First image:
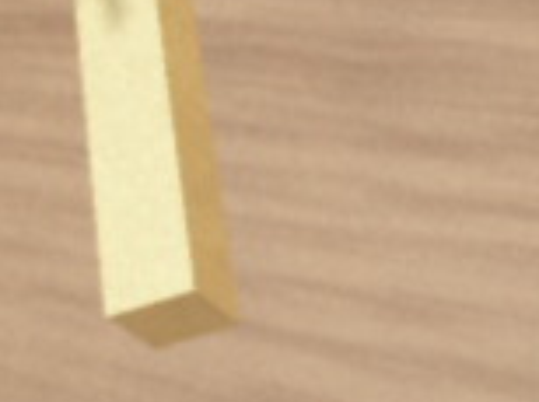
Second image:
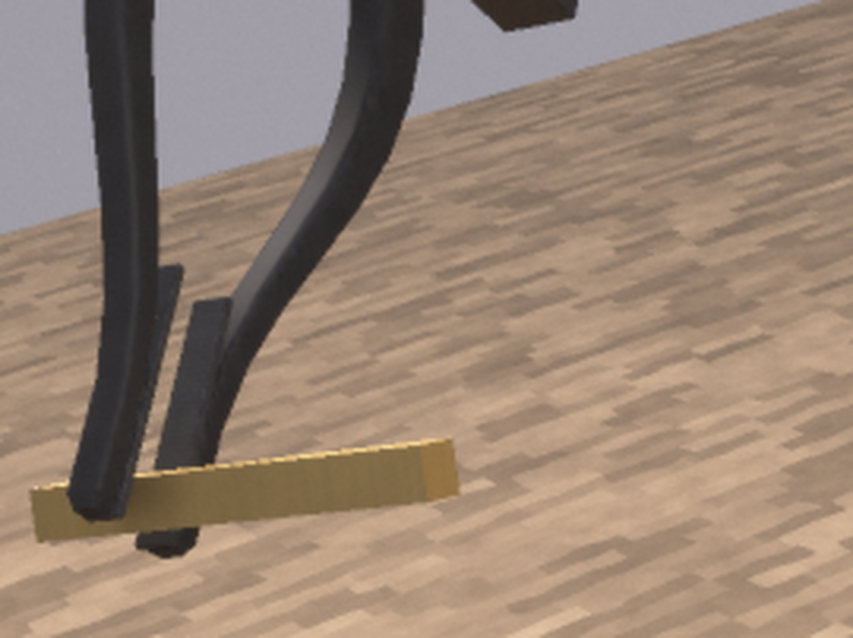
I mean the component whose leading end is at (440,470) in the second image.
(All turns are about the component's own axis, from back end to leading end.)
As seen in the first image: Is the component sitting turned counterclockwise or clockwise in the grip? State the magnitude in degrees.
counterclockwise, 30°
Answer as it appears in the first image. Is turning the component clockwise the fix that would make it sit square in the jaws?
yes
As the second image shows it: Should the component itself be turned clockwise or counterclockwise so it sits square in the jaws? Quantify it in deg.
clockwise, 30°
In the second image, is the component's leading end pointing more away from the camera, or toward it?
toward
